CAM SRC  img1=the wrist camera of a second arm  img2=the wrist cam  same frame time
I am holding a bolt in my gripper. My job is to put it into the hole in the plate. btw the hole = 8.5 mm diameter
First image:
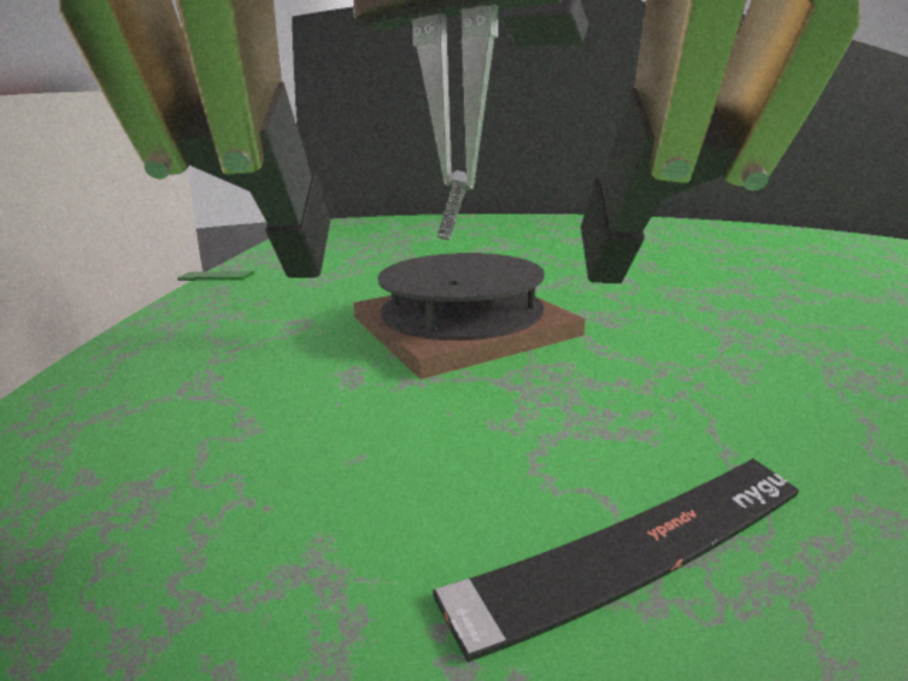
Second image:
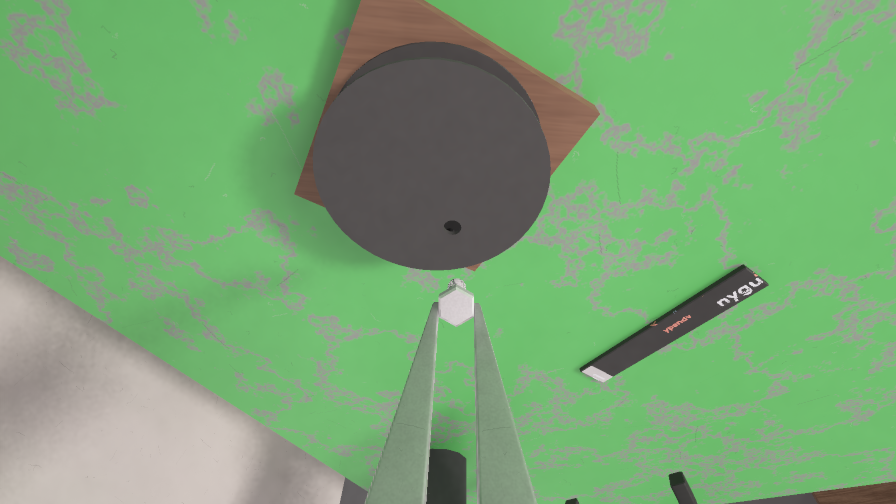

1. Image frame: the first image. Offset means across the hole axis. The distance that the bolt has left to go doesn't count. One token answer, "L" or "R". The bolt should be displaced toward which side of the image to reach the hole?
R

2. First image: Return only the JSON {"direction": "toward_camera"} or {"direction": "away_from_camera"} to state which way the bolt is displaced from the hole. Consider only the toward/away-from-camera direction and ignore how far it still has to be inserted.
{"direction": "toward_camera"}

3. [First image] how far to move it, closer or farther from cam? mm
farther, 11 mm

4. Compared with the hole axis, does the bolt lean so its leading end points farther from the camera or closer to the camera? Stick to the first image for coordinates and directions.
Closer

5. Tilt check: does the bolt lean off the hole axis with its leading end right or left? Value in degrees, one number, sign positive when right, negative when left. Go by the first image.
-19
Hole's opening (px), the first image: (452, 282)
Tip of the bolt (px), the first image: (443, 237)
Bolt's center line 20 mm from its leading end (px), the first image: (453, 204)
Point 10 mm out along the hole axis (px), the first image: (451, 266)
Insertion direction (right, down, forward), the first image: [0.03, 0.92, 0.39]
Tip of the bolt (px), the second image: (456, 286)
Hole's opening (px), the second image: (452, 227)
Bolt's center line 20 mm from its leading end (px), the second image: (456, 296)
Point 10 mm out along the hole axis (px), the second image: (451, 240)
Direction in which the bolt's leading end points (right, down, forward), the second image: [0.03, -0.11, 0.99]
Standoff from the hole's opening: 29 mm
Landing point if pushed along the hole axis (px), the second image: (457, 245)
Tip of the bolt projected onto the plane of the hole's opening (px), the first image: (445, 288)
